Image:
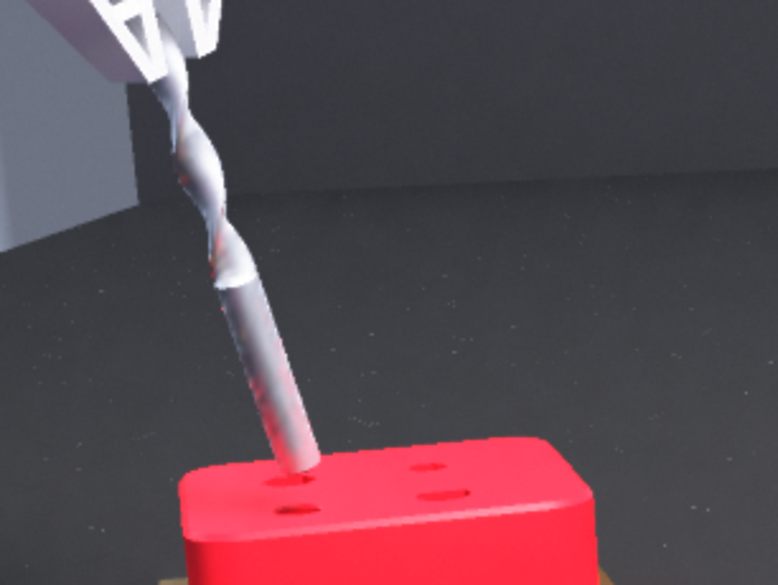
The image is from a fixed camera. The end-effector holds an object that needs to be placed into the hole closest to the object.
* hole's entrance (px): (298, 509)
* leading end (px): (301, 467)
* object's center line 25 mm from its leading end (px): (262, 355)
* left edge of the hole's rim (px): (275, 511)
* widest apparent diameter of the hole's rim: 46 px
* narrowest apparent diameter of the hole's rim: 10 px
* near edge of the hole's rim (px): (298, 514)
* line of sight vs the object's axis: 67°

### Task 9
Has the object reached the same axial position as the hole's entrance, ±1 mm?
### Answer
no
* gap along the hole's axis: 8.8 mm
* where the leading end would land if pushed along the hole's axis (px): (305, 510)

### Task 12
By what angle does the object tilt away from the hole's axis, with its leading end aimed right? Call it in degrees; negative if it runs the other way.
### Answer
13

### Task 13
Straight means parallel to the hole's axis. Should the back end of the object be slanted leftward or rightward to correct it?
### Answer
It should be slanted rightward.

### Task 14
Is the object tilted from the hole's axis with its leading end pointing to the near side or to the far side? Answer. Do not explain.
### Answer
far side

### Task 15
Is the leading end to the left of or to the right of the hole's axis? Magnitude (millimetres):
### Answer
1.4 mm right

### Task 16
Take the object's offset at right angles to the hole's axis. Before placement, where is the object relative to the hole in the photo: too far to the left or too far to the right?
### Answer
It's too far to the right.

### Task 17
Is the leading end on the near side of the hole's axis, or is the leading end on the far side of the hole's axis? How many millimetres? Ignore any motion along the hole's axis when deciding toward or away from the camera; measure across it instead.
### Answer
Hard to tell from this view: probably between 8.0 mm to the near side and 2.0 mm to the far side. A closer look or another angle would help.
